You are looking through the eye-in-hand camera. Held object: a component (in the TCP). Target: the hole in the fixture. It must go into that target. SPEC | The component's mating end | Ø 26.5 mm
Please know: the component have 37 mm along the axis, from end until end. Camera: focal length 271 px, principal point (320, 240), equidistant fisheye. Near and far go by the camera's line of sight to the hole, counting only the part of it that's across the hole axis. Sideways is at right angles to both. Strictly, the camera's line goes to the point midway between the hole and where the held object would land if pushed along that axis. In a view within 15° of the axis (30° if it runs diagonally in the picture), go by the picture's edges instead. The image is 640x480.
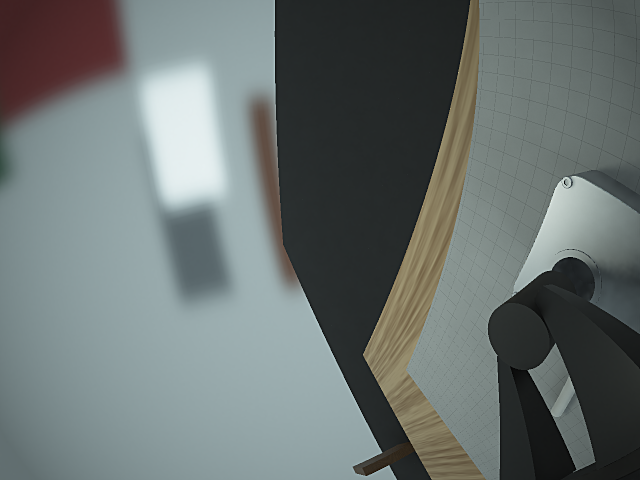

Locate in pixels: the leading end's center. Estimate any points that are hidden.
(553, 296)
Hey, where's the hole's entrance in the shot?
(571, 284)
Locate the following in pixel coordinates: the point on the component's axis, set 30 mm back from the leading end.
(525, 328)
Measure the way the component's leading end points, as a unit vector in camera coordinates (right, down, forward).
[0.90, -0.26, 0.34]
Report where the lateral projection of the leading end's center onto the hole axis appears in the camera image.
(559, 297)
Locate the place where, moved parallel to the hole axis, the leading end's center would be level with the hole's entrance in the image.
(566, 283)
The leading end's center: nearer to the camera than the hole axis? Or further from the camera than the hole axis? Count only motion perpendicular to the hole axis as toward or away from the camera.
further
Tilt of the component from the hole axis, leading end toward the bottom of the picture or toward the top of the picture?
up
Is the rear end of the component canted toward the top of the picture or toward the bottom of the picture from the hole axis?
down
